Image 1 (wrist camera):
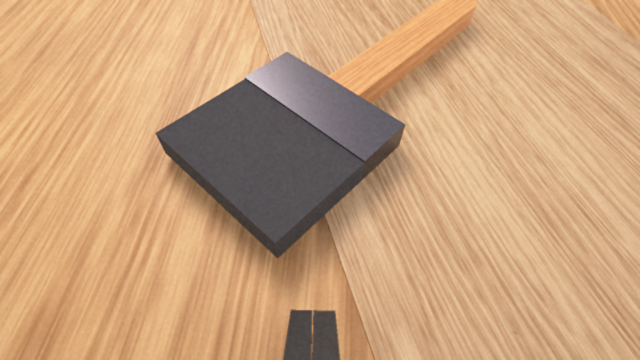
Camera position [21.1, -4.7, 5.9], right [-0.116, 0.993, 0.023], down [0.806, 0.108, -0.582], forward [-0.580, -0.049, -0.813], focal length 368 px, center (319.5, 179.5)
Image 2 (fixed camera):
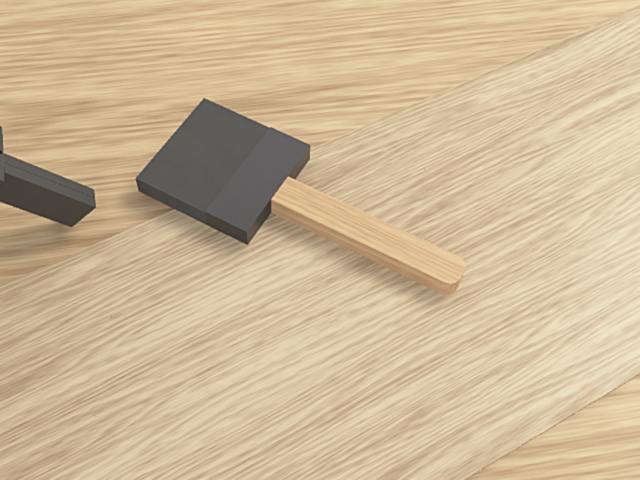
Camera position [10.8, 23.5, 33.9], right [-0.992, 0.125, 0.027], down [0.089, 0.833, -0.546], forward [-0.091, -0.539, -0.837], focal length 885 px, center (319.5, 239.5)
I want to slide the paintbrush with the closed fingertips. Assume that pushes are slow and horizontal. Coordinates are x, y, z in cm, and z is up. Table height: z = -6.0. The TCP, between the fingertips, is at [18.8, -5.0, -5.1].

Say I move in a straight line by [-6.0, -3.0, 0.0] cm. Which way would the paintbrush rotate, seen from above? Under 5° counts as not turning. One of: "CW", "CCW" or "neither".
CW

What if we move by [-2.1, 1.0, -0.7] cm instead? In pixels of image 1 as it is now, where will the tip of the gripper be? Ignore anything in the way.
[352, 284]

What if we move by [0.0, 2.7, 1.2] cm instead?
[420, 347]
